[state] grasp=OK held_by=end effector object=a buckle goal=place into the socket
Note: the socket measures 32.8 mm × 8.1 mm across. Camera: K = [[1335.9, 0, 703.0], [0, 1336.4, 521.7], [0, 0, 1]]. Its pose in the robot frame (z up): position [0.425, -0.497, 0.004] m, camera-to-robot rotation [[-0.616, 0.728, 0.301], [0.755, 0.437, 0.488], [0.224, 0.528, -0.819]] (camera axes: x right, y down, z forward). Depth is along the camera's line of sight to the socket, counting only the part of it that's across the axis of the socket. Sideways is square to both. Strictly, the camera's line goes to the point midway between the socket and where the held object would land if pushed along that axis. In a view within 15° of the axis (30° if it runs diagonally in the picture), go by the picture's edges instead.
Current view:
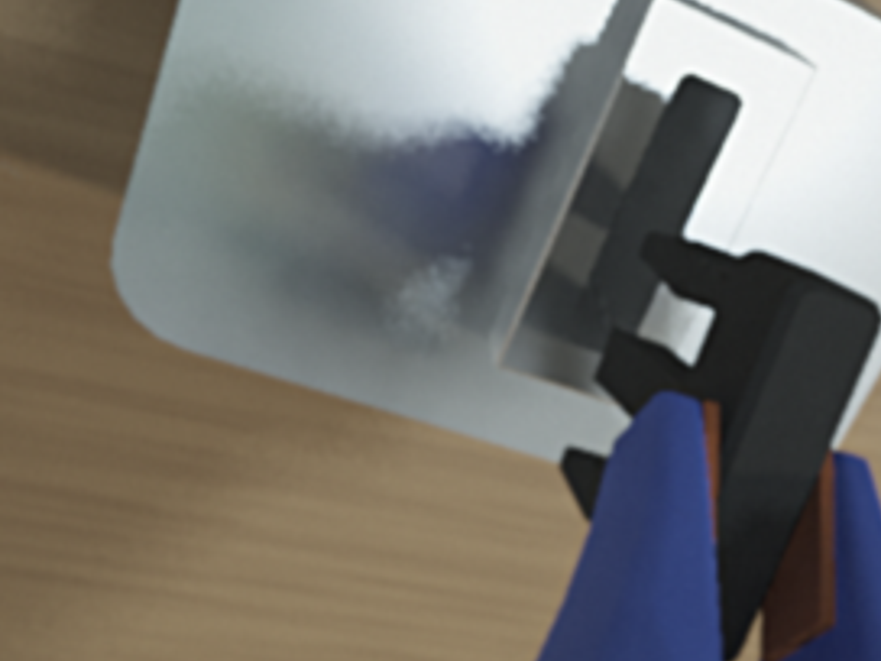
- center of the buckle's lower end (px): [628, 361]
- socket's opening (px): [651, 222]
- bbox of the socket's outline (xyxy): [560, 65, 749, 362]
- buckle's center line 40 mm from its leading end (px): [766, 485]
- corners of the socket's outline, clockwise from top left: [682, 65], [749, 96], [624, 362], [560, 340]
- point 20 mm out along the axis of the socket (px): [691, 293]
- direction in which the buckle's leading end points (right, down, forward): [-0.34, -0.37, 0.87]
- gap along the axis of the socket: 6.1 mm
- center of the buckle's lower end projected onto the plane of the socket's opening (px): [618, 337]
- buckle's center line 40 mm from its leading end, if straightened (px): [711, 560]

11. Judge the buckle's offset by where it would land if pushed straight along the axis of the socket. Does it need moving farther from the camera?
No.

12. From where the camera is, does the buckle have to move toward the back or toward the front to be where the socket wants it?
front

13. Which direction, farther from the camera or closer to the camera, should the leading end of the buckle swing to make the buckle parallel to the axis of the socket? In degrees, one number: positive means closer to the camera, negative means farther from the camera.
6

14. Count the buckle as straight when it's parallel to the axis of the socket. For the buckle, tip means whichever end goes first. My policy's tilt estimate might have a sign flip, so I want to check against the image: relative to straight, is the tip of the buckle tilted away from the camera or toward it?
The tip is tilted away from the camera.

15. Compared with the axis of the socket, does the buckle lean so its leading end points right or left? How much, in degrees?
left, 10°

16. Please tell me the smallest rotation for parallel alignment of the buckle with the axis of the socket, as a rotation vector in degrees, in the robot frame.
[0, 12, 0]

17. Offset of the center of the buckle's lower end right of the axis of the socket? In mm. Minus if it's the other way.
-8.9

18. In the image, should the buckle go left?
No

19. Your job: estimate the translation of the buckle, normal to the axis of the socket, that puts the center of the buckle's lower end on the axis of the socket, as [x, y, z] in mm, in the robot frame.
[-13.0, -5.3, 0.0]

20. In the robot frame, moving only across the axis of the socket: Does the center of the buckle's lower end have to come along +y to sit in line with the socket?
no
